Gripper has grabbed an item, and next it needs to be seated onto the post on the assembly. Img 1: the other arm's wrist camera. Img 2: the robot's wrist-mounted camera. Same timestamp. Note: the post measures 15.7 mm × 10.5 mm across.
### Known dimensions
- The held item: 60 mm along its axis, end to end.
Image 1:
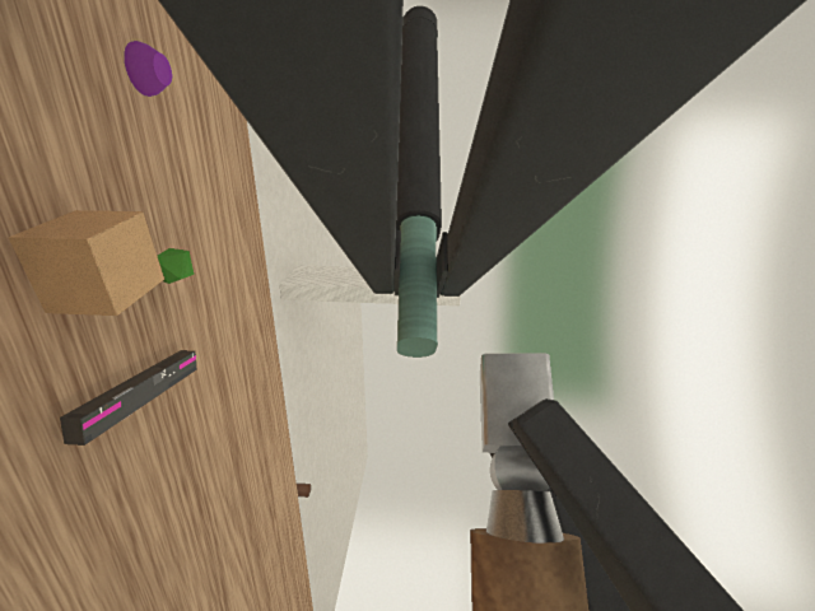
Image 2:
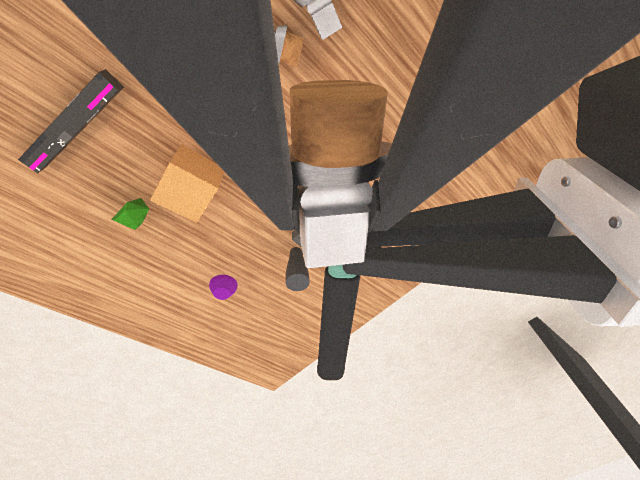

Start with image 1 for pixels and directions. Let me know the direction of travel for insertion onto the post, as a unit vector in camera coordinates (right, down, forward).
[0.02, -0.89, 0.45]
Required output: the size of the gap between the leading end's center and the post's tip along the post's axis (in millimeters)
1 mm
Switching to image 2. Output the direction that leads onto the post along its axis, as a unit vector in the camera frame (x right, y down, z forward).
[-0.04, 0.79, 0.61]
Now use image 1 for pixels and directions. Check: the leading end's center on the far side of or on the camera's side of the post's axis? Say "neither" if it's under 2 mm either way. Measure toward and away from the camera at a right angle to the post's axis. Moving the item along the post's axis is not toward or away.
Far side
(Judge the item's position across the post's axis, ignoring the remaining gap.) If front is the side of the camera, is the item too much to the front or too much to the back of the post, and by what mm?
Too much to the back, 15 mm.
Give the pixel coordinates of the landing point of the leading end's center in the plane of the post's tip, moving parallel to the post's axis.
(511, 362)
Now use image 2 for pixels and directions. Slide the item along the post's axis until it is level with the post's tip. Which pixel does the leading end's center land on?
(331, 252)
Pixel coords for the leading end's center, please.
(331, 251)
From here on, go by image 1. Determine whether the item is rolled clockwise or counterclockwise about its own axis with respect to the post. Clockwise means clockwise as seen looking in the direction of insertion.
Counterclockwise
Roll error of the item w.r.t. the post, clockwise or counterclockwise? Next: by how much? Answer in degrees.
Counterclockwise, 10°
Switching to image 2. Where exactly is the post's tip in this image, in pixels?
(350, 213)
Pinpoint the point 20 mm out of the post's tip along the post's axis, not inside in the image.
(354, 175)
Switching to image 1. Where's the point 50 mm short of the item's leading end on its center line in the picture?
(525, 572)
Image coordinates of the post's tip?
(416, 348)
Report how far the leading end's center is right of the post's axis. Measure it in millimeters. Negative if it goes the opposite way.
25
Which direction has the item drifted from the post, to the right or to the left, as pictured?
It has drifted to the right.
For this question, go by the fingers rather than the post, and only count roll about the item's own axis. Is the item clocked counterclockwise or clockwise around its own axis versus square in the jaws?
Counterclockwise
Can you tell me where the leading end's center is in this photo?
(511, 364)
